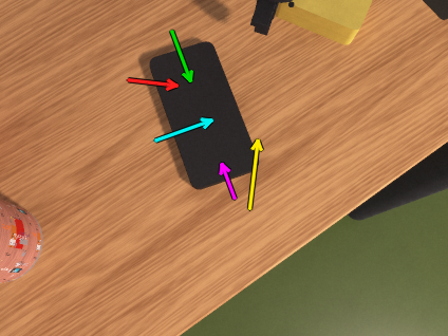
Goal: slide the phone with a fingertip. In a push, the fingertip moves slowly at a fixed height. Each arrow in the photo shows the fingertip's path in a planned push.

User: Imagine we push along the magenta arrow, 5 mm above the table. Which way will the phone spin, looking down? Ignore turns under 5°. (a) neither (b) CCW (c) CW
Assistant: a

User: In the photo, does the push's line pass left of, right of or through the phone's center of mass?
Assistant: Through it

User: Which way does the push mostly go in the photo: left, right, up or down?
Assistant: up

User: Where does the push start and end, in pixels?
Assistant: From [234, 198] to [221, 164]
